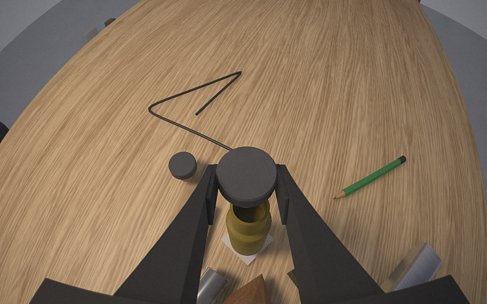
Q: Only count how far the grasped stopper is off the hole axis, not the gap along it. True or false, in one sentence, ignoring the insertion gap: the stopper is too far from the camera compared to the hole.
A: True, it is too far from the camera.
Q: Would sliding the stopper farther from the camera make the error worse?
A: Yes
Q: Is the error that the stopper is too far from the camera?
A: Yes
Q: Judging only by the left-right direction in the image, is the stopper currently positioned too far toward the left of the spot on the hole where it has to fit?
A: Yes
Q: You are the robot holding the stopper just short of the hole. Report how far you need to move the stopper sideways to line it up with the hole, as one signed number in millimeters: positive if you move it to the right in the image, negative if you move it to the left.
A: +2.9 mm
